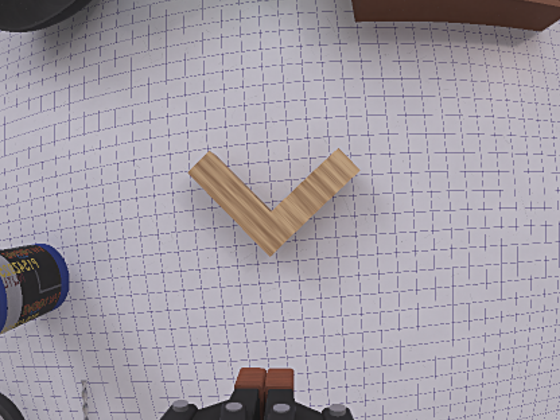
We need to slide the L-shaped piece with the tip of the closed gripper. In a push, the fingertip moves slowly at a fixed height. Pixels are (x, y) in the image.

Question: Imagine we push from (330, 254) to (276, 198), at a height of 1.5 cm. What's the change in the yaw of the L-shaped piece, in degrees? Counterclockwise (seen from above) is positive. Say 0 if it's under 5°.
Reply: 0
